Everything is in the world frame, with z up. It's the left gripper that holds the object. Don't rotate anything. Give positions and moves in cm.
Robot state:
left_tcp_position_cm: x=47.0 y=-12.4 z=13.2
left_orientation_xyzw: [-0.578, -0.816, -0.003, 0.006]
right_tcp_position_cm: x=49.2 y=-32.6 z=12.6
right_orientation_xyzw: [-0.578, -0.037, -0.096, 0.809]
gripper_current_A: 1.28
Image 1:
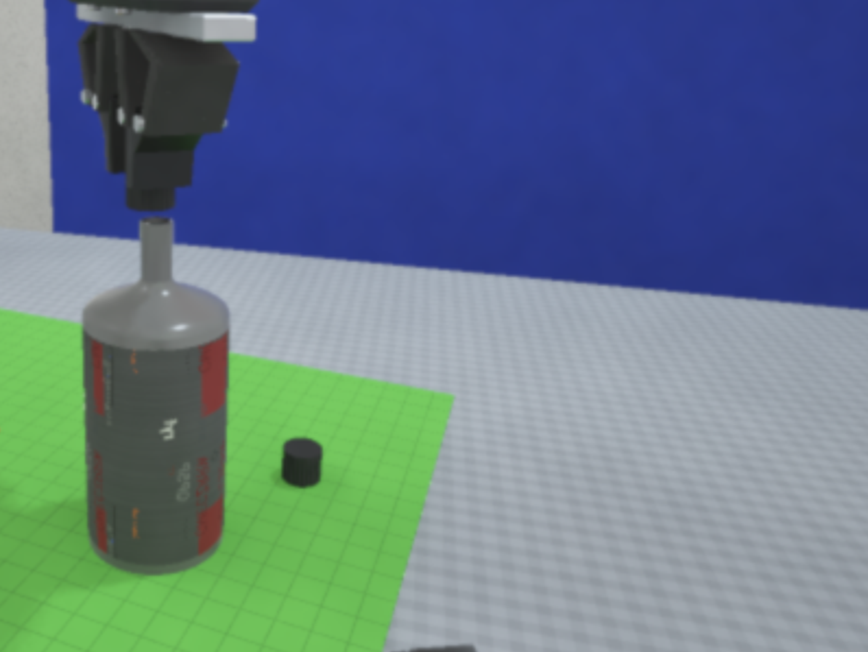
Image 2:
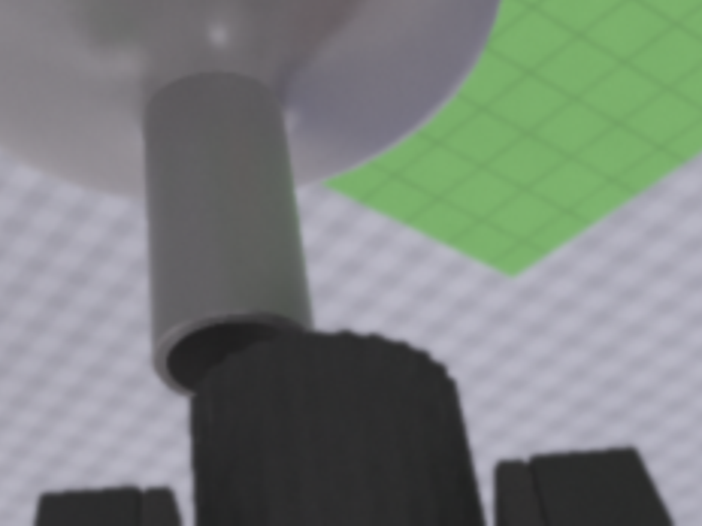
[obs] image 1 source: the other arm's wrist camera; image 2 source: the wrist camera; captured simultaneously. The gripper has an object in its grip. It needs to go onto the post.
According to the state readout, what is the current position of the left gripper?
x=47.0 y=-12.4 z=13.2
